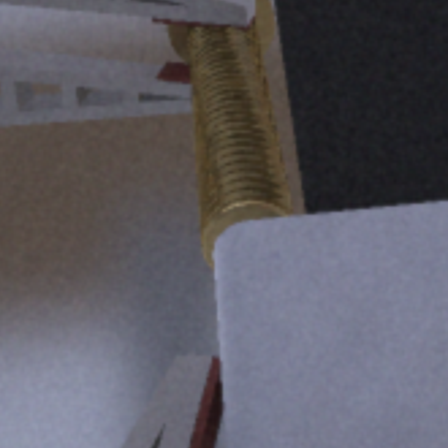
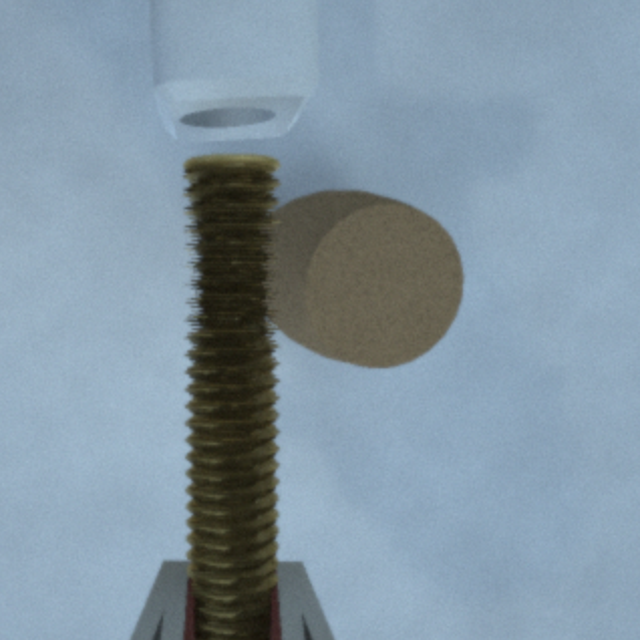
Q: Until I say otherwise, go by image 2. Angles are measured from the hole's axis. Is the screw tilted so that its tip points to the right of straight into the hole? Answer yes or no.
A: yes
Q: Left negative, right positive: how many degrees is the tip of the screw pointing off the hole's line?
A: 2.5°
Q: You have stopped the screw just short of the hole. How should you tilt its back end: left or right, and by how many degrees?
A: Right, 2.5°
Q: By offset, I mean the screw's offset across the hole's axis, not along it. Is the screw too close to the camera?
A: Yes.
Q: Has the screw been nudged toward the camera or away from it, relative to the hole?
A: Toward it
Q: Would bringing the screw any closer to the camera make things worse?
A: Yes
